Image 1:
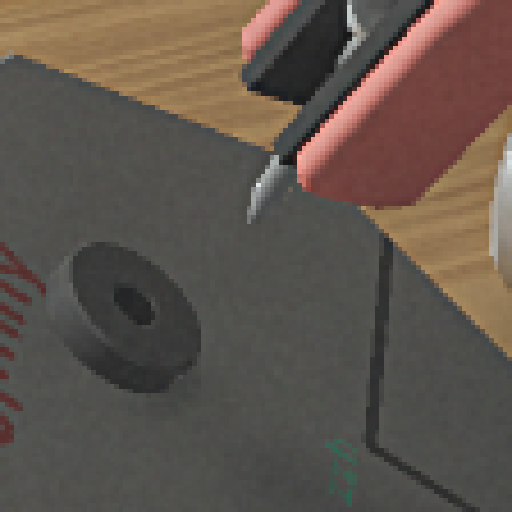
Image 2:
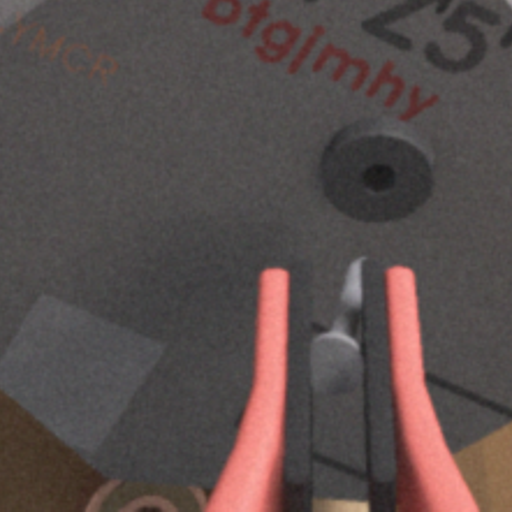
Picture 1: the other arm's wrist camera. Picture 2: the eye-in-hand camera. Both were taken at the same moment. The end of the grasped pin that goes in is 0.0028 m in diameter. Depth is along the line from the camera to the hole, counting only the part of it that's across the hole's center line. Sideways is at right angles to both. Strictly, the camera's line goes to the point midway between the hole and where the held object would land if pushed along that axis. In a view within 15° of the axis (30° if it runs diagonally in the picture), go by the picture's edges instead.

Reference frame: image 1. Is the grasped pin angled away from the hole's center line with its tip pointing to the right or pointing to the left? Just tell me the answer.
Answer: Right
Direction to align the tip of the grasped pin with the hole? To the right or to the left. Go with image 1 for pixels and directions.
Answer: Left
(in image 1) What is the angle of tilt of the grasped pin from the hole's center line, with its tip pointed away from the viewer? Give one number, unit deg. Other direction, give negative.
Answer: +18
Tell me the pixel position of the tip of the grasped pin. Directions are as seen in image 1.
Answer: x=249, y=223
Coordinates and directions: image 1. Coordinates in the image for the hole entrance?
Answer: x=136, y=303
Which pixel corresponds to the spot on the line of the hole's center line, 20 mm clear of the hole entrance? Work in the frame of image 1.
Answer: x=269, y=157
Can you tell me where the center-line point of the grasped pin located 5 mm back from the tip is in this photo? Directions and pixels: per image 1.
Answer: x=271, y=191
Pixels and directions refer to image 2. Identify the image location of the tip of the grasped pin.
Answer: x=363, y=258
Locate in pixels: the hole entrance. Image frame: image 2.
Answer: x=378, y=179
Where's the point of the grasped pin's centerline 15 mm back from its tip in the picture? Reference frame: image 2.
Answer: x=349, y=309
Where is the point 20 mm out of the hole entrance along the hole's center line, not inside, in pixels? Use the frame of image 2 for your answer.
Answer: x=385, y=281
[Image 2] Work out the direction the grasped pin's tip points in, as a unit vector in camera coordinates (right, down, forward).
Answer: [0.15, -0.16, 0.98]
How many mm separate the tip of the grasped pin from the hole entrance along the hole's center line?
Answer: 14.3 mm
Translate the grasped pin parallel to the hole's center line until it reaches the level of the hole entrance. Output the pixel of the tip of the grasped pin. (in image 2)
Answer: x=360, y=187
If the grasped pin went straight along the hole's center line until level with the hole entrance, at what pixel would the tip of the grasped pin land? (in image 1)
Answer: x=155, y=326
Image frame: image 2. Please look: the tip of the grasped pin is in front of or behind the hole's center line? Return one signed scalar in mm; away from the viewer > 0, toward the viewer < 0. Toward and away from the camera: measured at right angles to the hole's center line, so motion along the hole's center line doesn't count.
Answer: +1.1
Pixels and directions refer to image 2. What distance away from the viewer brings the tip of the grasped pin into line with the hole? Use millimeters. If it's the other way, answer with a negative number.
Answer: -1.1
